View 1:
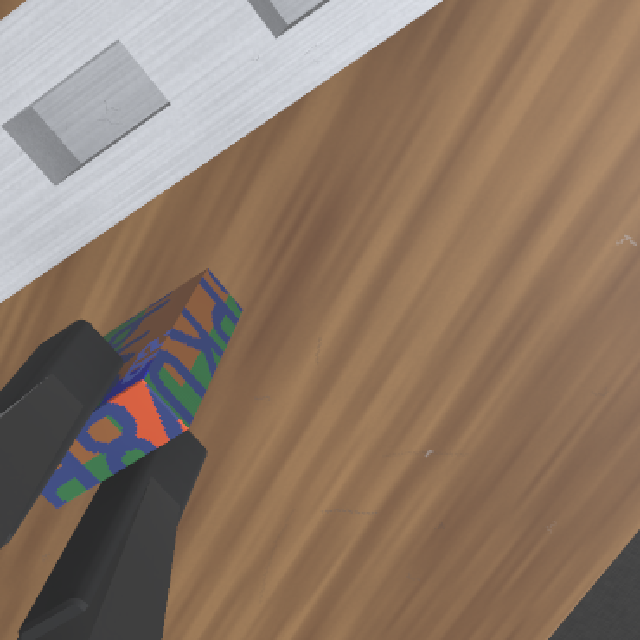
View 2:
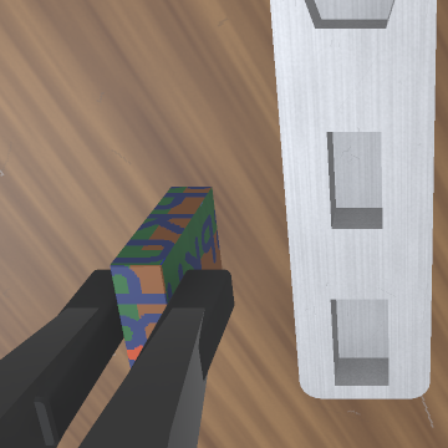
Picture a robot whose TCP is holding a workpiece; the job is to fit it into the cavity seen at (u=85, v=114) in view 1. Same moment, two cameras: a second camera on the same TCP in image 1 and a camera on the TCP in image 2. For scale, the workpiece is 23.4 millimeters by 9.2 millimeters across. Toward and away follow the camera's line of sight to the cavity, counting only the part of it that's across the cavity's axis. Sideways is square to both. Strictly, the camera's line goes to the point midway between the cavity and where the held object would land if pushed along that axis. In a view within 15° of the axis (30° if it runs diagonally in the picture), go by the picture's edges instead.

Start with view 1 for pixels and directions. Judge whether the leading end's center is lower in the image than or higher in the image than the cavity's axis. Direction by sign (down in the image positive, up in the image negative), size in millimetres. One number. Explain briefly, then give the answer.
Leading end at x=171, y=323, cavity at x=85, y=114
Gap along the axis ≈ 26.9 mm
Pushed straight in, it lands at x=210, y=256
Its miss has a component of 142.7 px down in the image
Scale that way ≈ 5.05 px/mm
Offset = 142.7 / 5.05 = 28.3 mm
So: +28.3
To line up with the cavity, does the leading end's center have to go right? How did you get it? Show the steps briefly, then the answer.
Leading end at x=171, y=323, cavity at x=85, y=114
Gap along the axis ≈ 26.9 mm
Pushed straight in, it lands at x=210, y=256
Its miss has a component of 105.7 px right
Scale that way ≈ 5.33 px/mm
Offset = 105.7 / 5.33 = 19.8 mm
So: No
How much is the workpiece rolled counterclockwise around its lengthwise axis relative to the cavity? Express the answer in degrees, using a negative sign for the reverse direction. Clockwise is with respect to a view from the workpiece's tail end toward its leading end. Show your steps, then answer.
Across its leading end, its midline runs from x=153, y=303 to x=189, y=343
Matched to the cavity, that would run from x=153, y=303 to x=189, y=343
So it's rolled about 0°
So: 0
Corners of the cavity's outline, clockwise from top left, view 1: x=1, y=125, x=118, y=38, x=171, y=104, x=55, y=186
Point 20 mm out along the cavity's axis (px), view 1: x=39, y=148
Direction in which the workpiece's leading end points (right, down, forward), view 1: [0.00, -0.38, 0.93]
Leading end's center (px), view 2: x=198, y=232
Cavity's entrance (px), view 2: x=355, y=181
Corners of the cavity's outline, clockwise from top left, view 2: x=326, y=132, x=381, y=131, x=382, y=228, x=331, y=228
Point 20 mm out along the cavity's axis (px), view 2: x=349, y=215
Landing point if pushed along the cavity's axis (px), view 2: x=227, y=184
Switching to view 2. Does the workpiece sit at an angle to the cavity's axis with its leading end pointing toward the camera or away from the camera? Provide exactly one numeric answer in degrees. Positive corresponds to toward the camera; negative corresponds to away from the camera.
0
